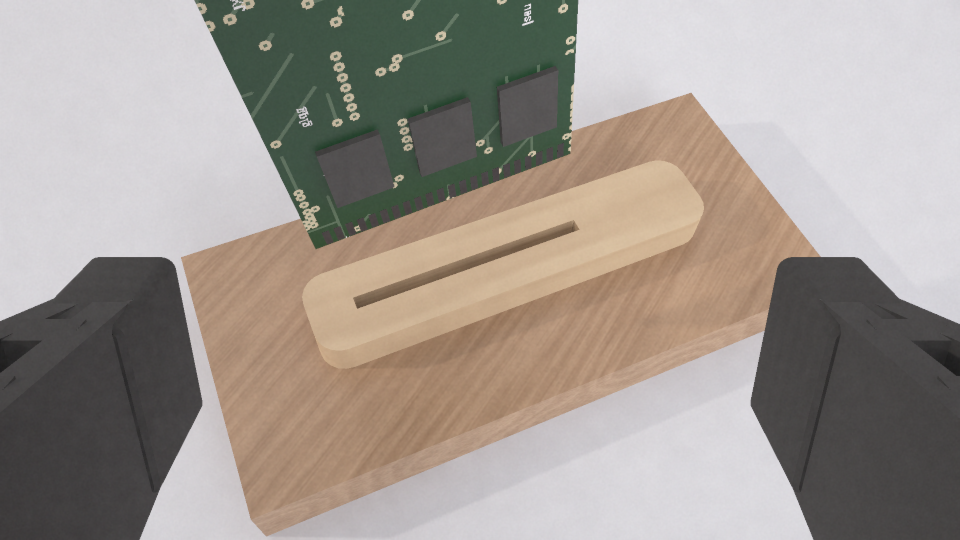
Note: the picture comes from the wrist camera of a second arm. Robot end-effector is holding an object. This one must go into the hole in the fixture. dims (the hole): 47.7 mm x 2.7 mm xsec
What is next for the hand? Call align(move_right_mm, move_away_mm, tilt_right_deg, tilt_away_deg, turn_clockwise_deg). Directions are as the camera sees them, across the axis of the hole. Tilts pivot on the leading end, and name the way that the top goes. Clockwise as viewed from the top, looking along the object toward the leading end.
align(4.5, 1.9, 5, 2, -1)
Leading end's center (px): [444, 197]
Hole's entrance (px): [469, 262]
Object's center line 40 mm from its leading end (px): [410, 14]
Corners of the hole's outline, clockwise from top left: [352, 297], [573, 219], [579, 229], [357, 308]
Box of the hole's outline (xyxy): [352, 219, 579, 308]
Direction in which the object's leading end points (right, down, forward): [0.07, 0.50, 0.86]
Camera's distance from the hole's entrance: 15.3 cm
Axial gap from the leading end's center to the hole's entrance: 23.8 mm
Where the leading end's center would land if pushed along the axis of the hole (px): [447, 271]
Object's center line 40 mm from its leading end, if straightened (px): [438, 6]
